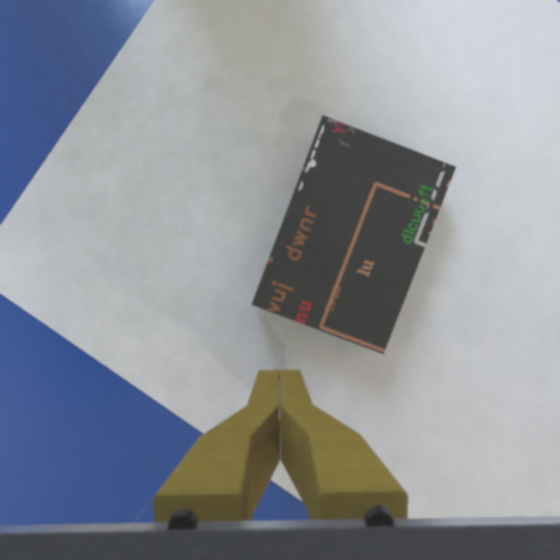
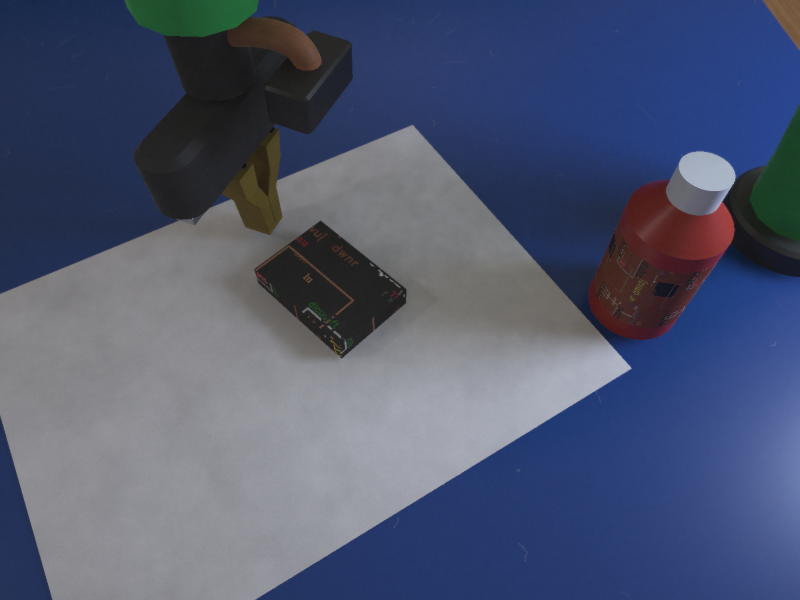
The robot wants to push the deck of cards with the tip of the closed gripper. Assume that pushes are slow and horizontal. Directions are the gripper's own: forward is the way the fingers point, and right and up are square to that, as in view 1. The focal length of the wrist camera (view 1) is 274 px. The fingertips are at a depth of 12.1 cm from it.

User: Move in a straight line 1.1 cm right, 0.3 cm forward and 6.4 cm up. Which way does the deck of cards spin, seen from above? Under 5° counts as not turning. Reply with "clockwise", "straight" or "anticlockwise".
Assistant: clockwise

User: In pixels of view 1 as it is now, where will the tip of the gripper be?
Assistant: (302, 245)

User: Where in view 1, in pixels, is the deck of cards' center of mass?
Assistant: (348, 238)
